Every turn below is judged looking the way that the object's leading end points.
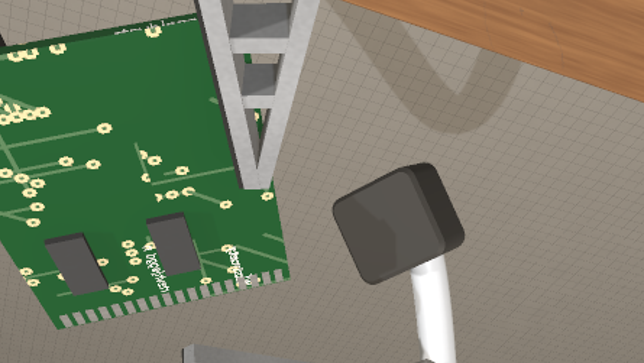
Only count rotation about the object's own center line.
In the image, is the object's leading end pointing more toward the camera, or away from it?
Away
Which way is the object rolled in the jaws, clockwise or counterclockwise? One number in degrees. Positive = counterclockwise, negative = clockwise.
+14
